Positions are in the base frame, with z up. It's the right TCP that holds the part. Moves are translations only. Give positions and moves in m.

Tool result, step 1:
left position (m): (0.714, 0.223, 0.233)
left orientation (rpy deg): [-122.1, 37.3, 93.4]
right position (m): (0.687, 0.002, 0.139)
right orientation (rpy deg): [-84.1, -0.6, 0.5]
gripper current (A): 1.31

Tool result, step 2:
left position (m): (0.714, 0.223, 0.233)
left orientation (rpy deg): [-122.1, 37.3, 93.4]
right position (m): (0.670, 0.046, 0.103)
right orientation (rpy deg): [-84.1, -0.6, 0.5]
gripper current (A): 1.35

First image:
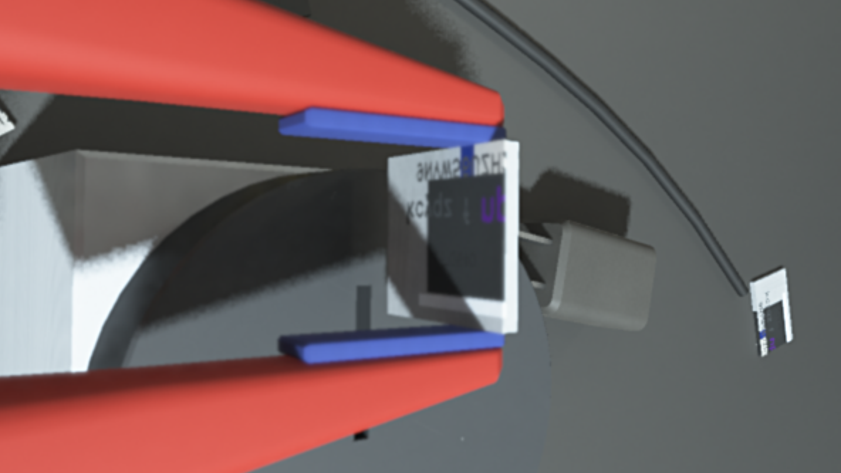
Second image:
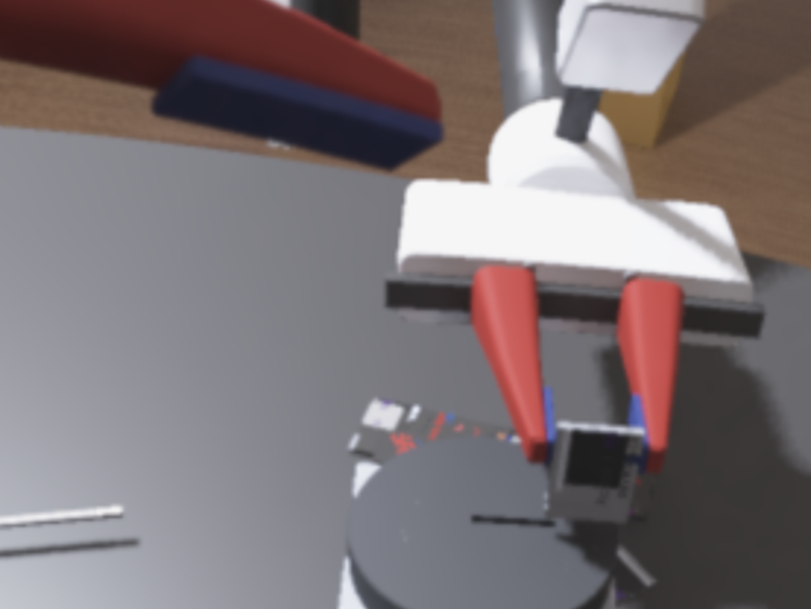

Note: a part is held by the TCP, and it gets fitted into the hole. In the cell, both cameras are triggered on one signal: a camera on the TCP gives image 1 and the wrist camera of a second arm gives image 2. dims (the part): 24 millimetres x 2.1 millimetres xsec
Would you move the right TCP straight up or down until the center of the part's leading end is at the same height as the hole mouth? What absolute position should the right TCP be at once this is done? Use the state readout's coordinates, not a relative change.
(0.670, 0.046, 0.098)
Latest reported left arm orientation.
[-122.1, 37.3, 93.4]
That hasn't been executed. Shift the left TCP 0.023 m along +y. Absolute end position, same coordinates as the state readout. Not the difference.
(0.714, 0.246, 0.233)
